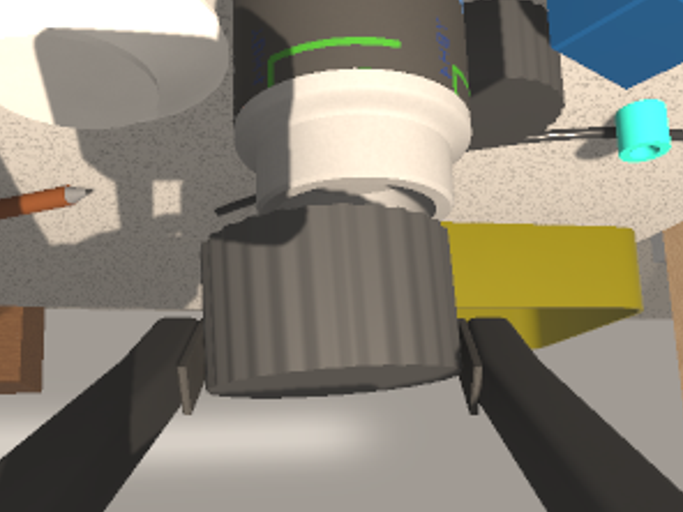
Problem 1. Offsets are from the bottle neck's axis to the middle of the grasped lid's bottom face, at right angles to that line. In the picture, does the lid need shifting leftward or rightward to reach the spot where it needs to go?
It needs shifting rightward.

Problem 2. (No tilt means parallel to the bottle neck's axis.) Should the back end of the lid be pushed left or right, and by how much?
Left, 2°

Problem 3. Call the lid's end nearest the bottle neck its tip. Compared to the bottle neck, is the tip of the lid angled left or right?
Left.

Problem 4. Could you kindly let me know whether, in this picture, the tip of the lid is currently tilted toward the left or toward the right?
The tip is tilted toward the left.

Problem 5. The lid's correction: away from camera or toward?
Away from the camera.

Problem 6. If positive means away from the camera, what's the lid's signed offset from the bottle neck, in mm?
-6.8 mm

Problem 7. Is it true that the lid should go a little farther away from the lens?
Yes
